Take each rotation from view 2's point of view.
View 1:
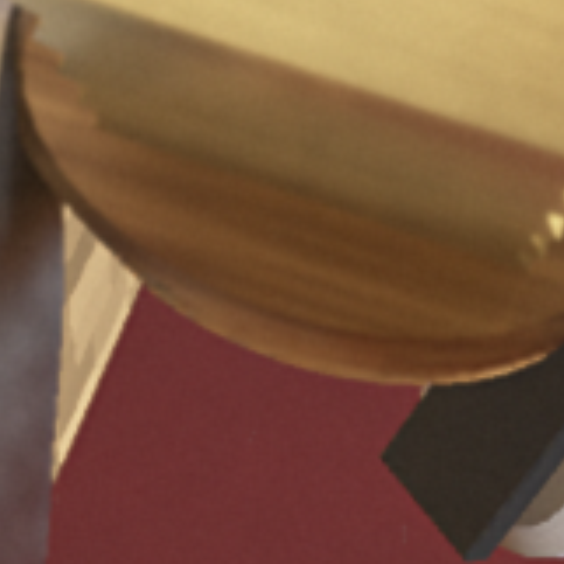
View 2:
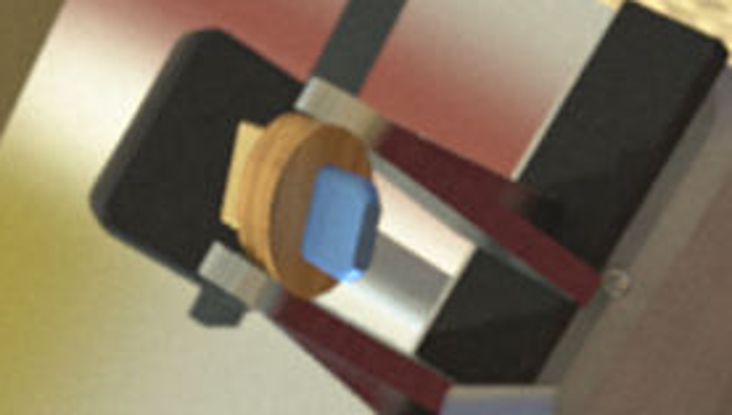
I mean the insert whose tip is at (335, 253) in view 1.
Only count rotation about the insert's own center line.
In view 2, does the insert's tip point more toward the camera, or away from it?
toward

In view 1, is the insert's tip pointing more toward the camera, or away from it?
away

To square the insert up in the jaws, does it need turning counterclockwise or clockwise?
clockwise
